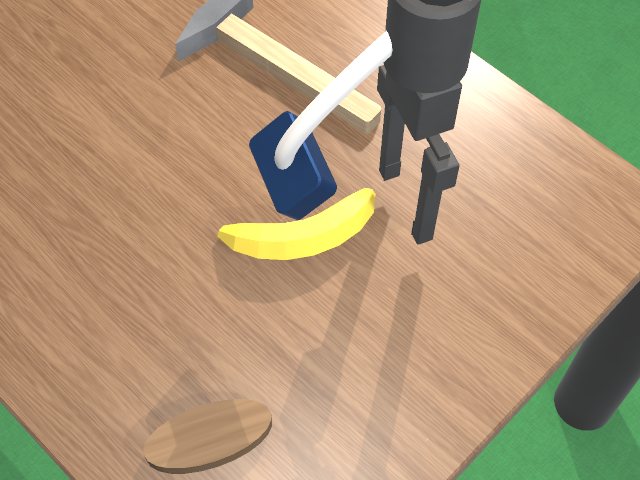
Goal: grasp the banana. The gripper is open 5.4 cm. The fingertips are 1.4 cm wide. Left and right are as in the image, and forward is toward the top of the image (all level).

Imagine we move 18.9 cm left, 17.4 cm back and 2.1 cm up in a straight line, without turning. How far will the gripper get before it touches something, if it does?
About 2.7 cm
